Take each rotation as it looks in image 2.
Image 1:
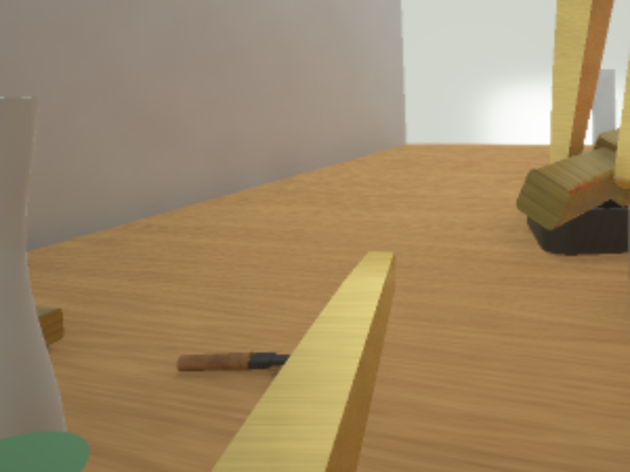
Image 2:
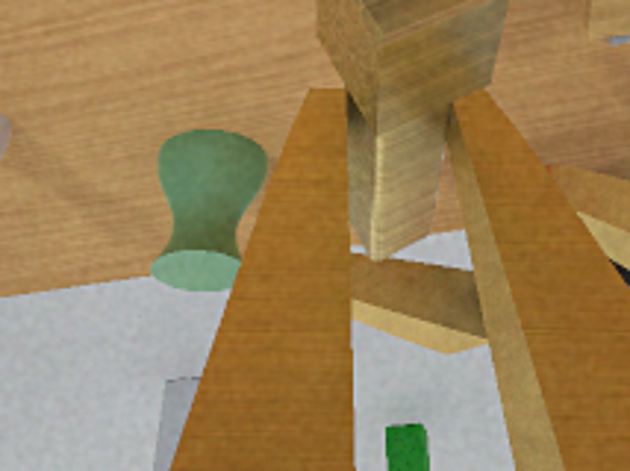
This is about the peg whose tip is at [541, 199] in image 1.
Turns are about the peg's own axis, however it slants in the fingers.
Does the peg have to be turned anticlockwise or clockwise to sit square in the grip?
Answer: Clockwise

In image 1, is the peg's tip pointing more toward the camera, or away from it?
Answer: Toward
